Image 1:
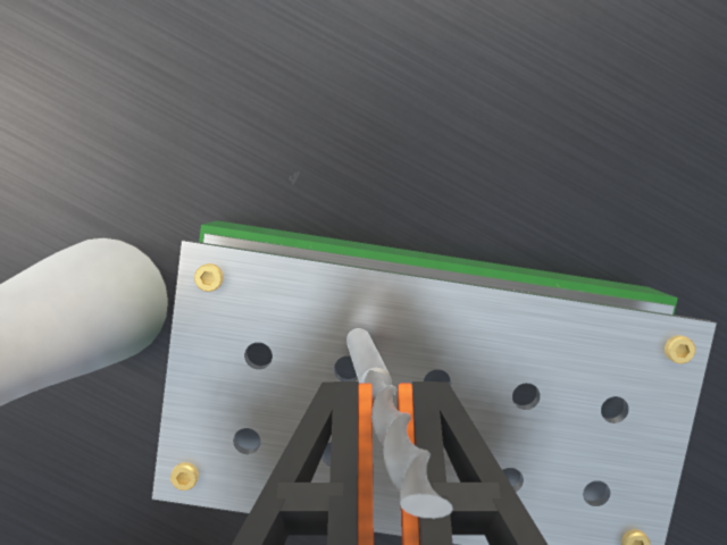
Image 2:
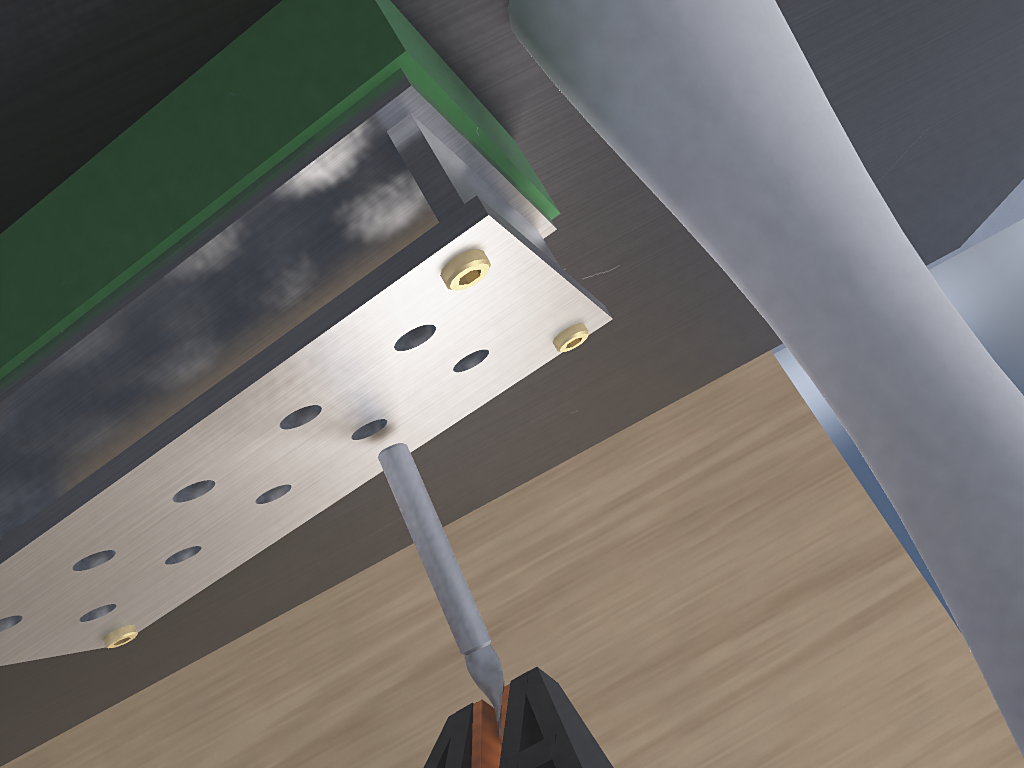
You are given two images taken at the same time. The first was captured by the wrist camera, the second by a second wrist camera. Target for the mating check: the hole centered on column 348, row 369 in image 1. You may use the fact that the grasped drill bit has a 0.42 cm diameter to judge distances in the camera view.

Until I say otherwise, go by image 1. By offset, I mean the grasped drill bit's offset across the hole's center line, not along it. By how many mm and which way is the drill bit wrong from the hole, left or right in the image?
1.3 mm right
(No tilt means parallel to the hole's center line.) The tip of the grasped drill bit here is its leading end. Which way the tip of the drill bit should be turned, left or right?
It should be turned to the right.
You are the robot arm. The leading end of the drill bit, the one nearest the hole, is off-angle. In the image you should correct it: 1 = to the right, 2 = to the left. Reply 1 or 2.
1
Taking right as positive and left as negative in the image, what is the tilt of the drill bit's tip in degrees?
-6°
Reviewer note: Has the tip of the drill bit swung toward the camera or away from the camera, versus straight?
The tip has swung 3° away from the camera.
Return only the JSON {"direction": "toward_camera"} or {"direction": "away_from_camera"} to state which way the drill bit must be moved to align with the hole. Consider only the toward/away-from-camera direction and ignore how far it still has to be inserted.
{"direction": "away_from_camera"}
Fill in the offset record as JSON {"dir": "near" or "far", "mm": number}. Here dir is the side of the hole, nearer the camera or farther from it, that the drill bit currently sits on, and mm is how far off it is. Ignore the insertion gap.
{"dir": "near", "mm": 6.0}
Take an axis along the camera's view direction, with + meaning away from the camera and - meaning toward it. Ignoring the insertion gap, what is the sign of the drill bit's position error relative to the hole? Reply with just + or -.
-
